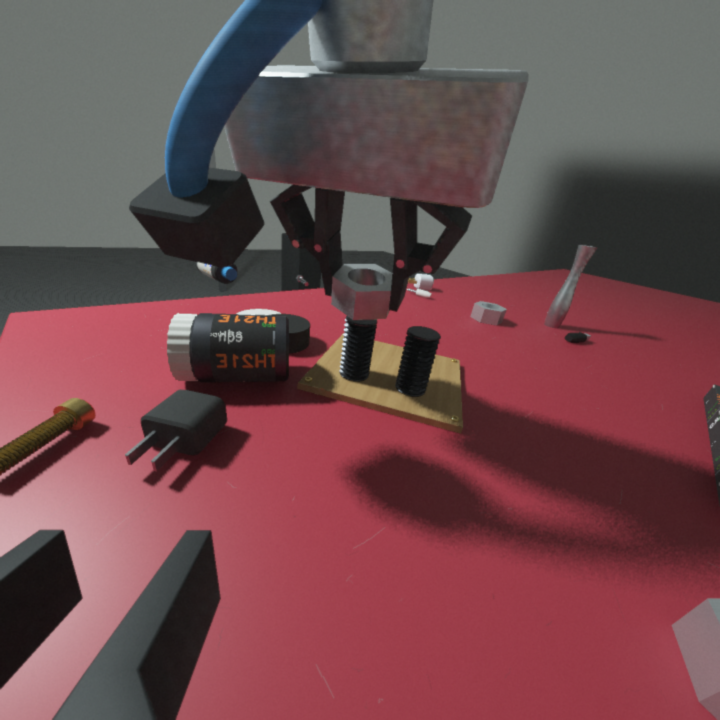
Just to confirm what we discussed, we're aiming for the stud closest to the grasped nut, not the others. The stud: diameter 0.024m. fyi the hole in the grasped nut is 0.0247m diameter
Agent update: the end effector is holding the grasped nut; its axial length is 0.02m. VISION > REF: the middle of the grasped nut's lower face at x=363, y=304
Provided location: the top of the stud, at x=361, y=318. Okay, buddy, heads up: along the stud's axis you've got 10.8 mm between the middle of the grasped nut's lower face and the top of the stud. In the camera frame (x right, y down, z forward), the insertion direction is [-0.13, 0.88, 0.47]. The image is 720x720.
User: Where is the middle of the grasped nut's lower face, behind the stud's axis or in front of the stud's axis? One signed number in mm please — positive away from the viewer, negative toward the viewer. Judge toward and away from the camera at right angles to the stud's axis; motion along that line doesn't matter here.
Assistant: -1

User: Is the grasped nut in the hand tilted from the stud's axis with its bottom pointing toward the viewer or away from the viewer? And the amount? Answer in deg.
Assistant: Away, 13°

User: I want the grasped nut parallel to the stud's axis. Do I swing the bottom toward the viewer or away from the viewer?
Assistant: Toward

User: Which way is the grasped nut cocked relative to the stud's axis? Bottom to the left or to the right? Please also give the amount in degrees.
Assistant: 0°

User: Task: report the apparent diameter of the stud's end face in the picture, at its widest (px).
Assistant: 30 px

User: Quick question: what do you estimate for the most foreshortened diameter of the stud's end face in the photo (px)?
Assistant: 10 px

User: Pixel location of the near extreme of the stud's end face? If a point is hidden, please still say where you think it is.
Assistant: x=361, y=323

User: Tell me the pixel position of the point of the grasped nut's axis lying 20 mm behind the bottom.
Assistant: x=366, y=277

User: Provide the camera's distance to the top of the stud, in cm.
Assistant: 21.2 cm

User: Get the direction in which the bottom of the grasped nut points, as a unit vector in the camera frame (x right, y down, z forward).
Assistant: [-0.11, 0.75, 0.65]

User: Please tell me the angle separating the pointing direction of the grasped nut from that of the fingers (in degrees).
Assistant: 8°
